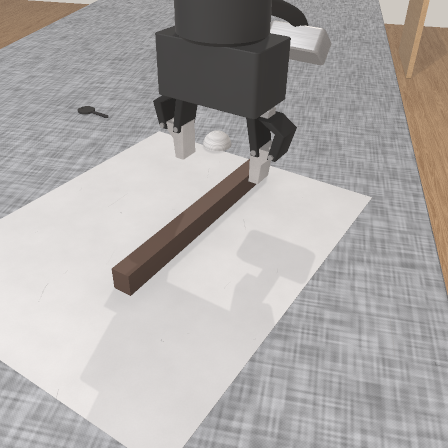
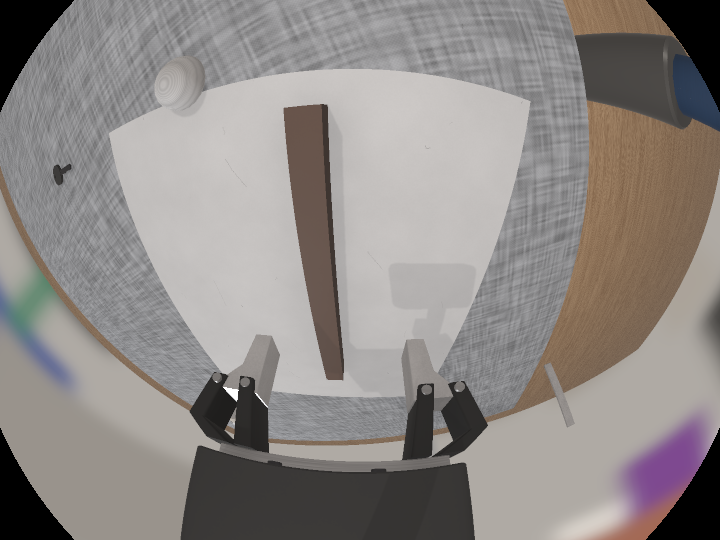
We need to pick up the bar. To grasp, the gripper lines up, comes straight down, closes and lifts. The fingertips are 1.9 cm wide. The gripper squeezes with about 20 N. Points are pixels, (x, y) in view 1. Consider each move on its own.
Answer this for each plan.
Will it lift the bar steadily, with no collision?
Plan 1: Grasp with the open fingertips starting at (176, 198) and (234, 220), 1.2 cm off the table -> Yes
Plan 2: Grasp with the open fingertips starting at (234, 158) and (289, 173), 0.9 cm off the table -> Yes
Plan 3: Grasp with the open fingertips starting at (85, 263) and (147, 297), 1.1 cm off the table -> Yes
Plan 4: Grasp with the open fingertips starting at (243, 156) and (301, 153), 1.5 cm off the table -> No
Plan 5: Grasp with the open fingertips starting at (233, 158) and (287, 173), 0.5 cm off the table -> Yes
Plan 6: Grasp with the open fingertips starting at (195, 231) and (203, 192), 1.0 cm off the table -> No
